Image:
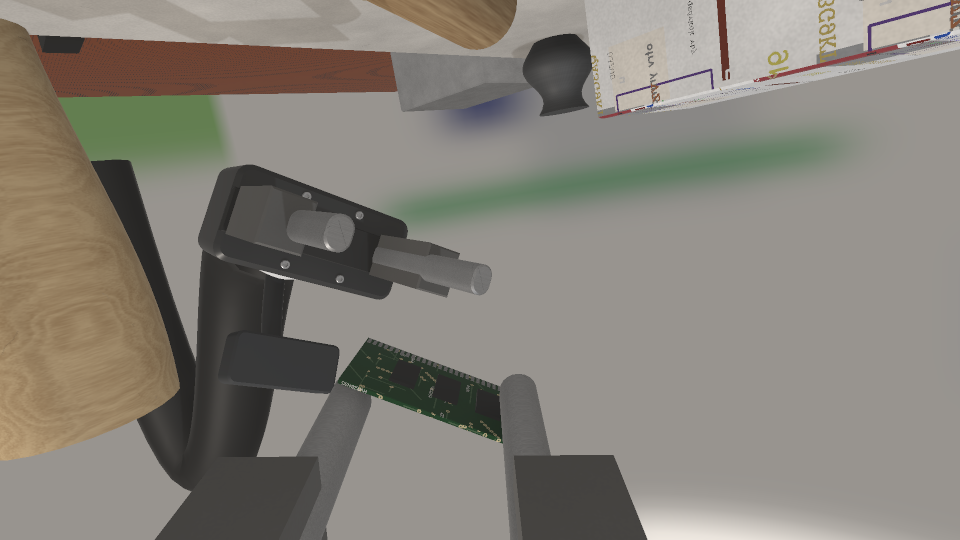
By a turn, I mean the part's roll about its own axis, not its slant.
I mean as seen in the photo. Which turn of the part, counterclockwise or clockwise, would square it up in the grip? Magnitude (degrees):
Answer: 21 degrees counterclockwise
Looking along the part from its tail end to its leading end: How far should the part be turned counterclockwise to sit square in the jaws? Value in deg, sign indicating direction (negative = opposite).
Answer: +21
